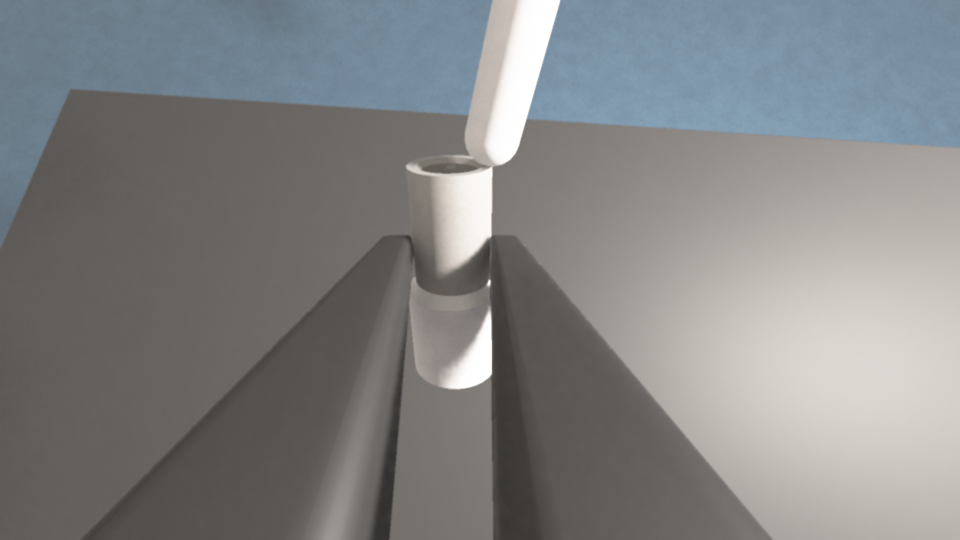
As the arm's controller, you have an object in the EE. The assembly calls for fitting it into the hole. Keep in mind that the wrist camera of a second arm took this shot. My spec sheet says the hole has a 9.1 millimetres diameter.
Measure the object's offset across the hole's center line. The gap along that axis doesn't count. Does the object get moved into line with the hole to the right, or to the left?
left
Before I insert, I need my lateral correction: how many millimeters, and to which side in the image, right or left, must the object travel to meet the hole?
5.7 mm, left
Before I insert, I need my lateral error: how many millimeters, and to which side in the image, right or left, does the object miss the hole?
5.7 mm, right
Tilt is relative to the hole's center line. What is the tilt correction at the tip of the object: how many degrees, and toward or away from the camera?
6° toward the camera
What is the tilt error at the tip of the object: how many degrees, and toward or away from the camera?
6° away from the camera
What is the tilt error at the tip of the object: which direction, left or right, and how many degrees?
Left, 13°
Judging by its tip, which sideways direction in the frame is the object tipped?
Left
